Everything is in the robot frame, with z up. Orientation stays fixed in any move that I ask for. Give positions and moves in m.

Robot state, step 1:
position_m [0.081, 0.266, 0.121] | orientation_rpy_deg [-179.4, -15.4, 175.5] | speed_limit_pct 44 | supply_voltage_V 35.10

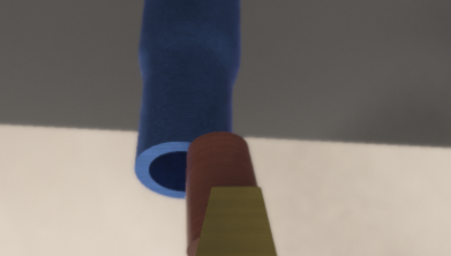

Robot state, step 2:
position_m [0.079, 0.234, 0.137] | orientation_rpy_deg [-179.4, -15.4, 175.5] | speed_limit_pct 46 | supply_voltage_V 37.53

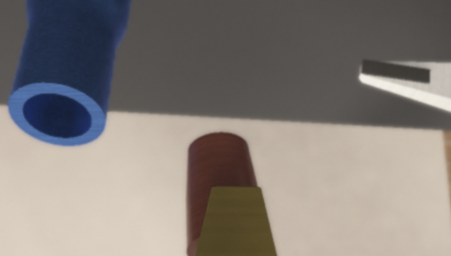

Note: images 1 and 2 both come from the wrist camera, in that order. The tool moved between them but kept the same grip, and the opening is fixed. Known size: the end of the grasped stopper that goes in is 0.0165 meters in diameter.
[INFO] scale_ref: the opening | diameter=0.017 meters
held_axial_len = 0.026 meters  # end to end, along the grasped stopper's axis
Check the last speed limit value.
46%
